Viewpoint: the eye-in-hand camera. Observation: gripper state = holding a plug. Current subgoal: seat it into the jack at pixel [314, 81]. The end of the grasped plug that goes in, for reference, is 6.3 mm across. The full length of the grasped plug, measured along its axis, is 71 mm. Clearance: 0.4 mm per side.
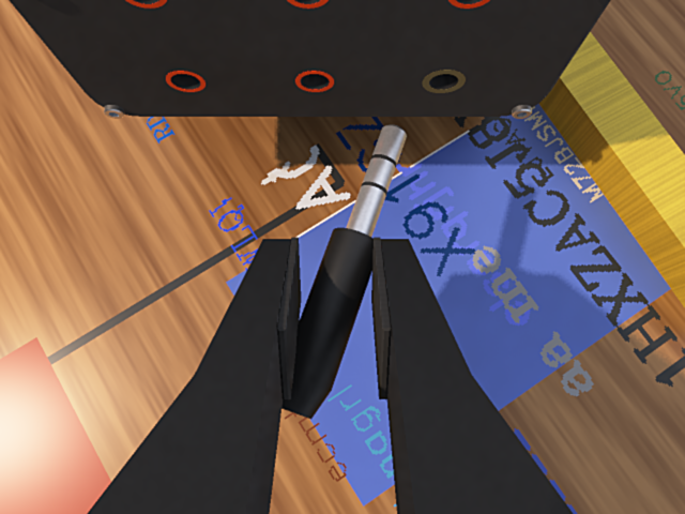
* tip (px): (395, 129)
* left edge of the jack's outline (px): (300, 81)
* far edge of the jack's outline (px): (315, 89)
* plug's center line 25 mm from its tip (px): (363, 220)
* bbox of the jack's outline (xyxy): [300, 73, 329, 89]
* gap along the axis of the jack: 10 mm
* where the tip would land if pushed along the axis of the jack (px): (394, 94)
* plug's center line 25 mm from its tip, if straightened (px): (397, 227)
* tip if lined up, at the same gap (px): (314, 118)
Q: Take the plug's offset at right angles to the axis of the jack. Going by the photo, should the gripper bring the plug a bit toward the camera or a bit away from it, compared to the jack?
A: A bit toward the camera, 6 mm.
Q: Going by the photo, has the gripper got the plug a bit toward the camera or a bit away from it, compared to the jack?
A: A bit away from the camera, 6 mm.
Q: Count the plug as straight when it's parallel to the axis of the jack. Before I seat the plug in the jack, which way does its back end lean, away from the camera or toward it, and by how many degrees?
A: Toward the camera, by 3 degrees.
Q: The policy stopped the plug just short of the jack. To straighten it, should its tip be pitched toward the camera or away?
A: Its tip should be pitched toward the camera.
